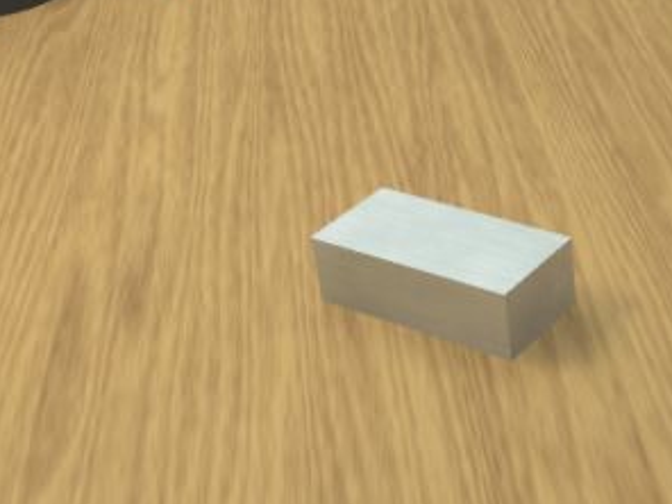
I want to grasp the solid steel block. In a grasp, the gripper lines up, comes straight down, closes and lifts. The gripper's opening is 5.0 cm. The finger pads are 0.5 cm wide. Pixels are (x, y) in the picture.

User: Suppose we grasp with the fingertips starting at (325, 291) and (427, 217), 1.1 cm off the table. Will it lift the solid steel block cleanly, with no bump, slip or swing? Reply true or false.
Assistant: true
